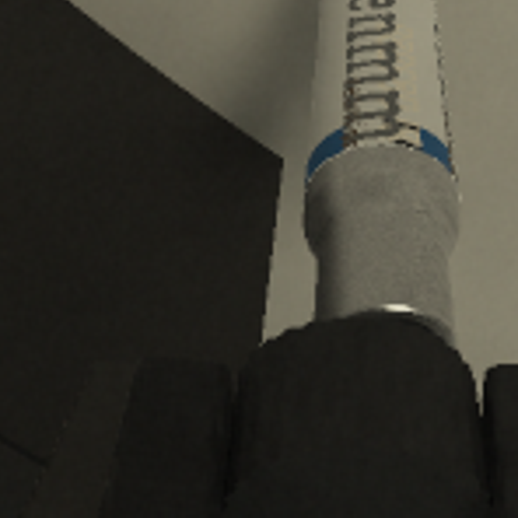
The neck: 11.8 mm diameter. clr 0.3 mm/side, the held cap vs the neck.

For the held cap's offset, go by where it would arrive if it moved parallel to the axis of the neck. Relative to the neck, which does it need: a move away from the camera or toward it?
away
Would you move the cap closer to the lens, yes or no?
No
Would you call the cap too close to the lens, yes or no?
Yes
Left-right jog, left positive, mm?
-2.3 mm
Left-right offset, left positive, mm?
2.3 mm
